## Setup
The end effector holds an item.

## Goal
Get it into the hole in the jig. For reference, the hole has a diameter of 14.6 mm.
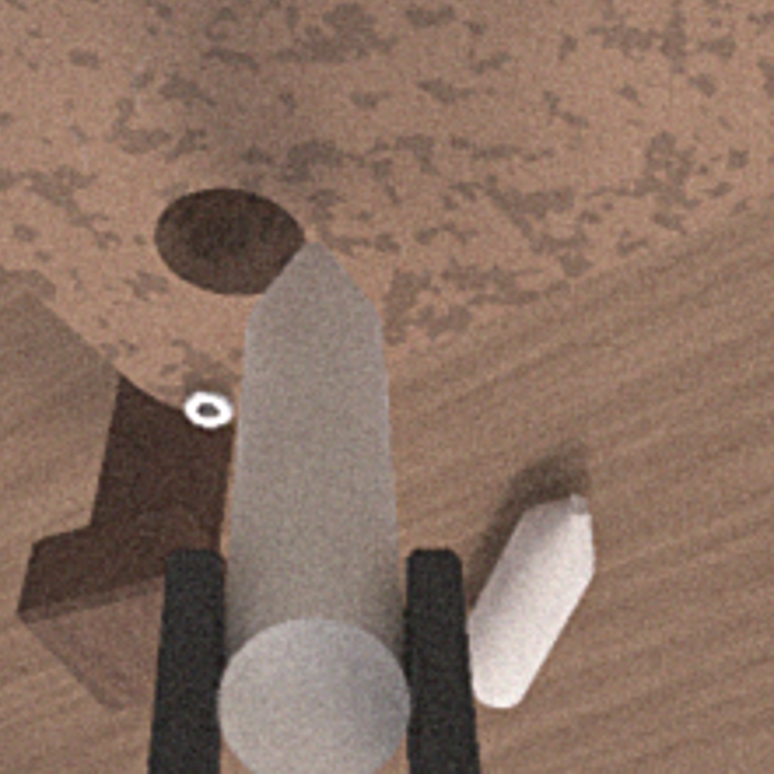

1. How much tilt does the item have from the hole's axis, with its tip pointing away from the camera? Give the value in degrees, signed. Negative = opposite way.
18
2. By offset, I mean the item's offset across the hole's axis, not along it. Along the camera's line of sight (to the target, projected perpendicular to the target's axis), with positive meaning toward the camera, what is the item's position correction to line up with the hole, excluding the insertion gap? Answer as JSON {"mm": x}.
{"mm": -4}
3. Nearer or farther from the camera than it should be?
nearer
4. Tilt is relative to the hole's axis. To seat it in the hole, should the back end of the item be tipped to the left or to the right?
left
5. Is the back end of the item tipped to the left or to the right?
right
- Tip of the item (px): (314, 256)
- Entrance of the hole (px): (230, 243)
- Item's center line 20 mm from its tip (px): (314, 430)
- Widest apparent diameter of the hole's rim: 153 px
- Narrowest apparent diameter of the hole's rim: 106 px
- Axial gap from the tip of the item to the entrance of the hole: 4 mm
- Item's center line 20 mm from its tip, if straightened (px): (295, 493)
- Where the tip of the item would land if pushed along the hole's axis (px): (317, 221)
